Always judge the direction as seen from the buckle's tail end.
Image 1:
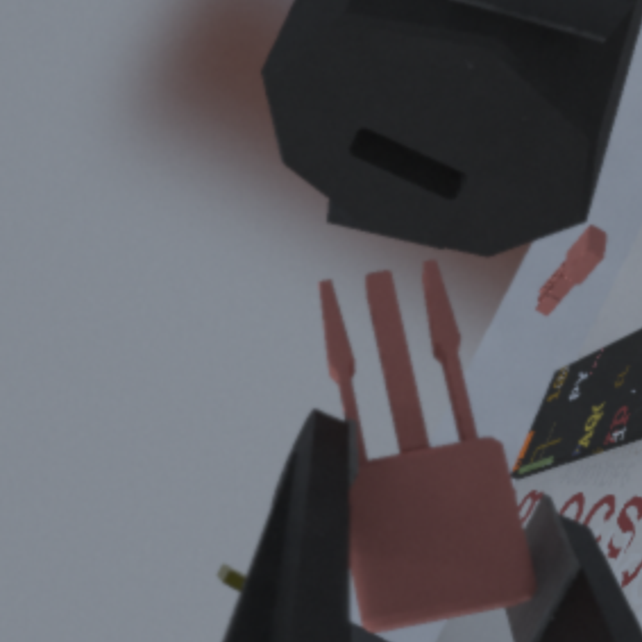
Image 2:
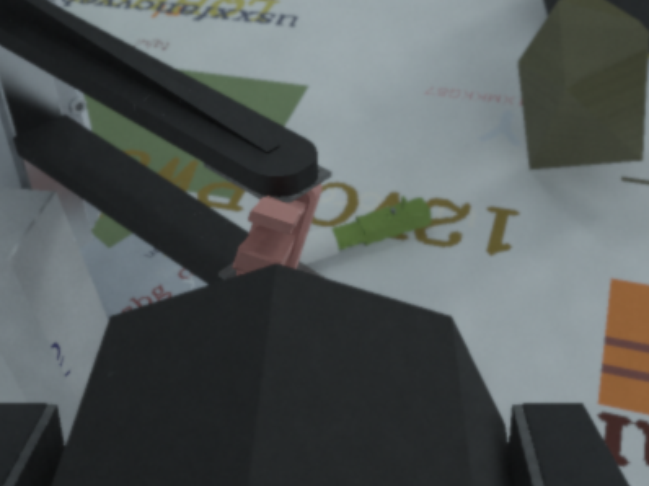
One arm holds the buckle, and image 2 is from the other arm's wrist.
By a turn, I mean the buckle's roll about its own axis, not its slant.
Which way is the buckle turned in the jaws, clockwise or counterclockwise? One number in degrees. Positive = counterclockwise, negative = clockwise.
+18
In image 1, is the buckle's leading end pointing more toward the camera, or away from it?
away
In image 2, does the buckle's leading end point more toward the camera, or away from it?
toward
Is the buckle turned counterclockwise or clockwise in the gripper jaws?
counterclockwise
